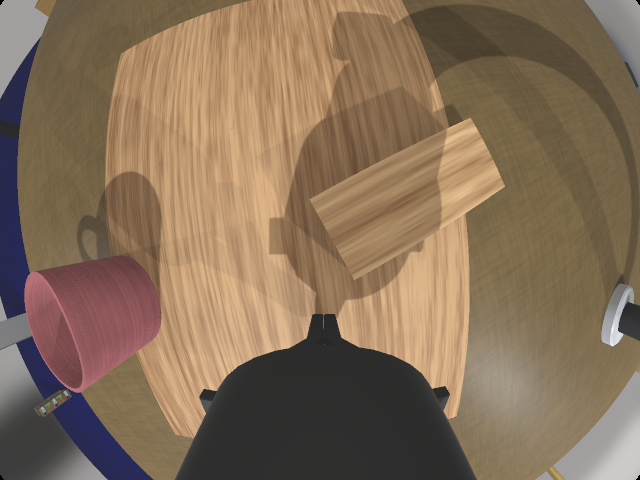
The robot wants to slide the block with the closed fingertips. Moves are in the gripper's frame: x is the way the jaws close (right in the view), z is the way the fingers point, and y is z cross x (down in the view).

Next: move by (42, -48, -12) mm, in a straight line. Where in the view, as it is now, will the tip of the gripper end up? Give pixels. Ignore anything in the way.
(400, 253)

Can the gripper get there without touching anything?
No

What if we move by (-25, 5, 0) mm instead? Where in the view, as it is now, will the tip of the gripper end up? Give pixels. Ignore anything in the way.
(284, 330)

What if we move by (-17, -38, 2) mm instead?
(294, 265)

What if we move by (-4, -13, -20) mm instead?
(316, 321)
